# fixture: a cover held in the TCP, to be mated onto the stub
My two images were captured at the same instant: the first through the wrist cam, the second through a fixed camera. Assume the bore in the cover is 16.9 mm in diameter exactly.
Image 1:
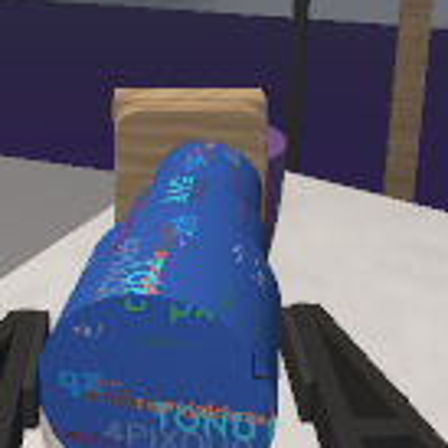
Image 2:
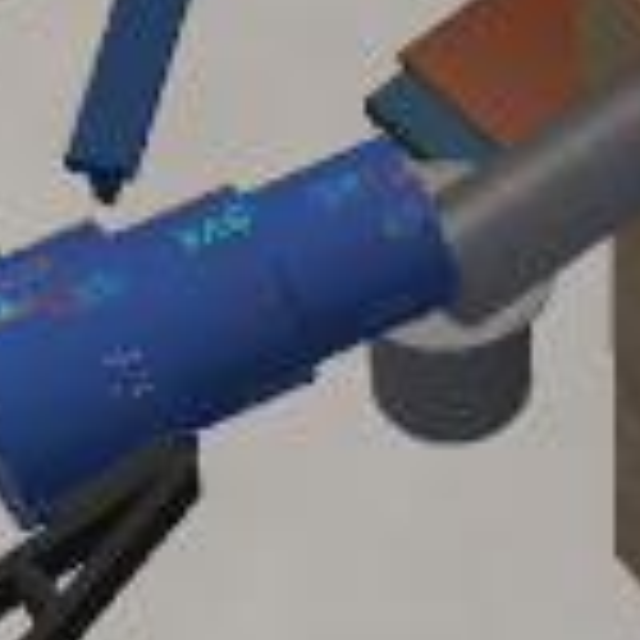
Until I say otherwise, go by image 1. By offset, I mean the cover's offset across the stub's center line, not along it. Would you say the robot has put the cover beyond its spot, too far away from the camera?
No
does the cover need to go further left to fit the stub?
yes
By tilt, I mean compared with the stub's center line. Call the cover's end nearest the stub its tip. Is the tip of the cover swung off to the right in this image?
Yes.
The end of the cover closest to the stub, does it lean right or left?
It leans right.
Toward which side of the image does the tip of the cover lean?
Right
